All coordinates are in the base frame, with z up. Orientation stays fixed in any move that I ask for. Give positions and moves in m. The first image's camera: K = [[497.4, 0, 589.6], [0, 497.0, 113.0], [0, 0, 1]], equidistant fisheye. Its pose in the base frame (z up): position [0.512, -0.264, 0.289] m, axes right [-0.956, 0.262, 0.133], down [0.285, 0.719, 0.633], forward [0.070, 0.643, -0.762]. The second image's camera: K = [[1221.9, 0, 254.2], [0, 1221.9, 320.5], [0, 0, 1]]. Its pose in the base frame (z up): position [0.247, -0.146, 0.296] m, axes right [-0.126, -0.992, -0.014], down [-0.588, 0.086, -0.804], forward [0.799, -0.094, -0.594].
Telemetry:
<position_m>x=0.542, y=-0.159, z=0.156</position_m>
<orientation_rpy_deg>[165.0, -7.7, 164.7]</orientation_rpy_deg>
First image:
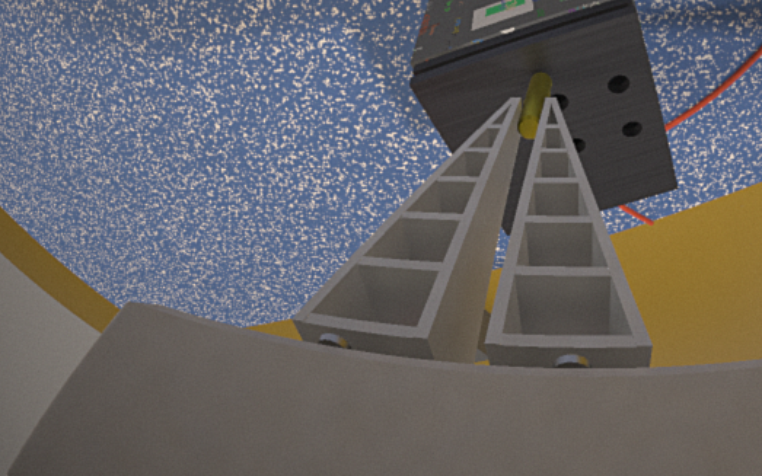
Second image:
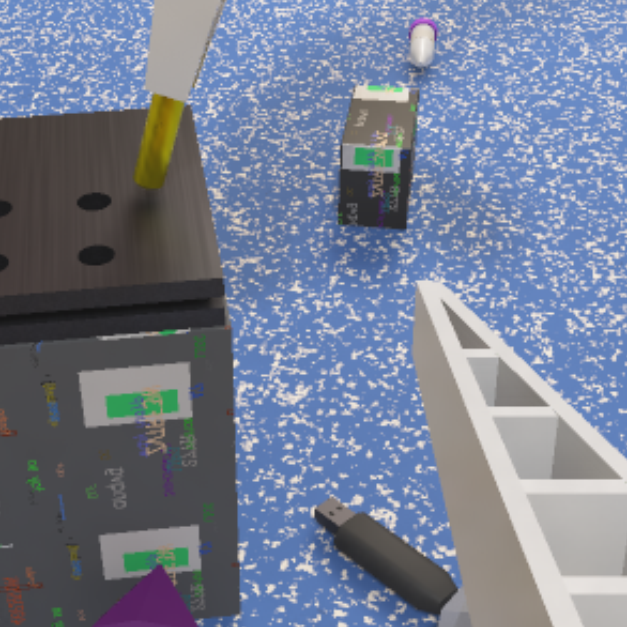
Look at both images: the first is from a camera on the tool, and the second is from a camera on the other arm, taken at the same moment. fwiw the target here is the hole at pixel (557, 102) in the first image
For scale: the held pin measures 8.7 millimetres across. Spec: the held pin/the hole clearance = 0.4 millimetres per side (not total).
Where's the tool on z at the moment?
0.156 m

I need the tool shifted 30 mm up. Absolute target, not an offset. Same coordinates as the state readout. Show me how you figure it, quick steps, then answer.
Now at x=0.542, y=-0.159, z=0.156
Move by x=0.000, y=0.000, z=0.030
x: 0.542 + 0.000 = 0.542
y: -0.159 + 0.000 = -0.159
z: 0.156 + 0.030 = 0.186
Final answer: x=0.542, y=-0.159, z=0.186
